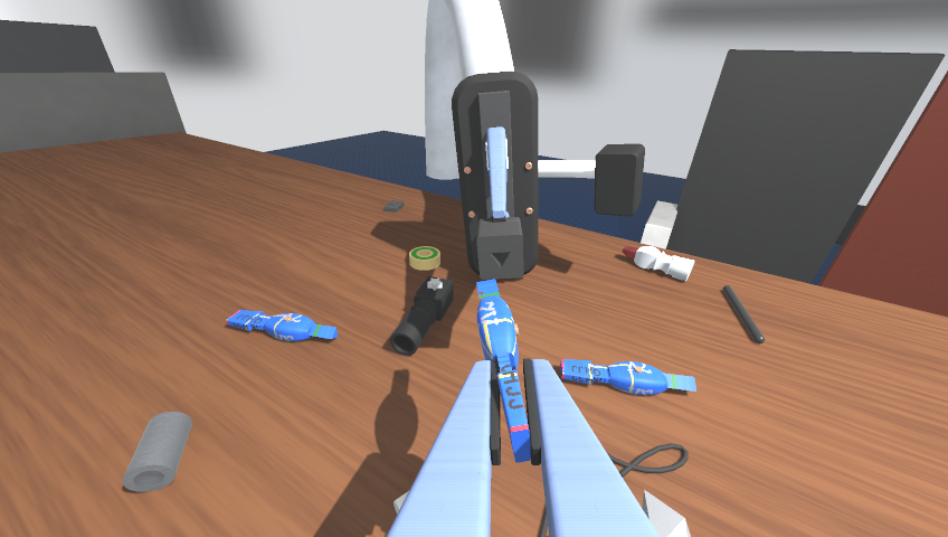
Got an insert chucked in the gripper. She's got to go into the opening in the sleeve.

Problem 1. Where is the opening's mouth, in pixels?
(500, 257)

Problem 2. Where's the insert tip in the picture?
(486, 285)

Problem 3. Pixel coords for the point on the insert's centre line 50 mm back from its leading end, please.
(505, 369)

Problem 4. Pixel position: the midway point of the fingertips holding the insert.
(511, 366)

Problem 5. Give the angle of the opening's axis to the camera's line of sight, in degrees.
28°

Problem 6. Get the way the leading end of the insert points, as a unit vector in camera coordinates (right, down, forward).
[-0.10, -0.47, 0.88]

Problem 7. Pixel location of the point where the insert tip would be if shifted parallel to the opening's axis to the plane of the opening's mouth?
(487, 260)

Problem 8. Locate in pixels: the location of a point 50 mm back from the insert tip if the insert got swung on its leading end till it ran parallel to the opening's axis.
(482, 371)

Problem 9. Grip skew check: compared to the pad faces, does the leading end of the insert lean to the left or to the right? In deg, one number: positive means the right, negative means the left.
-8

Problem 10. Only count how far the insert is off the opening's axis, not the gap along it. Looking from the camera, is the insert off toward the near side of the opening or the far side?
Far side

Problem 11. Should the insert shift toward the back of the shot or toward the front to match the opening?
Toward the front
